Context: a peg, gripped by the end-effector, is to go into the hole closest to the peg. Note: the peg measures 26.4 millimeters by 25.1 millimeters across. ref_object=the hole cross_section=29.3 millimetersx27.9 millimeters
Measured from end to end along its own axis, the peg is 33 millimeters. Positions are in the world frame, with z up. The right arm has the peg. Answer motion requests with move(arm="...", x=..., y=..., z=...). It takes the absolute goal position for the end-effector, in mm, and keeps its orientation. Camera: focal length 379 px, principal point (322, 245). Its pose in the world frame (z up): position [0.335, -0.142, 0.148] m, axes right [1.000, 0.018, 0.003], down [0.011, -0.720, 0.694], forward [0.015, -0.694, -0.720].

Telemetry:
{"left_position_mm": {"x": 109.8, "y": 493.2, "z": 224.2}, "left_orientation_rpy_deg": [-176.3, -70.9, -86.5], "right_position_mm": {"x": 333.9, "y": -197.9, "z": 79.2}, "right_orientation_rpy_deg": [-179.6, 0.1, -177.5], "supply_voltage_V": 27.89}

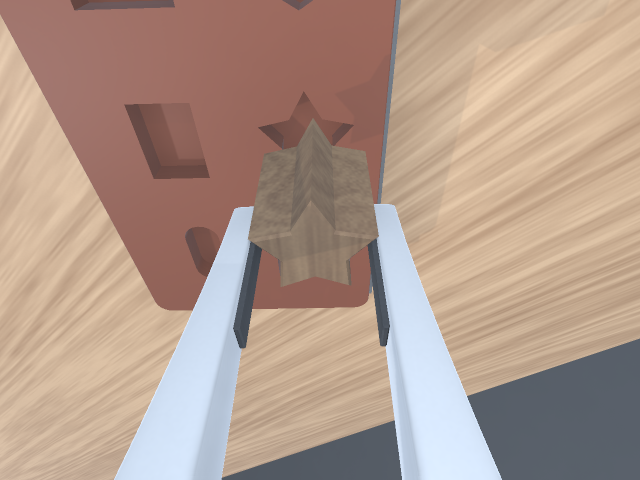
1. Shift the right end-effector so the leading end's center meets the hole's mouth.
move(arm="right", x=331.0, y=-201.2, z=59.8)
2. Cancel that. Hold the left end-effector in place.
move(arm="left", x=109.8, y=493.2, z=224.2)
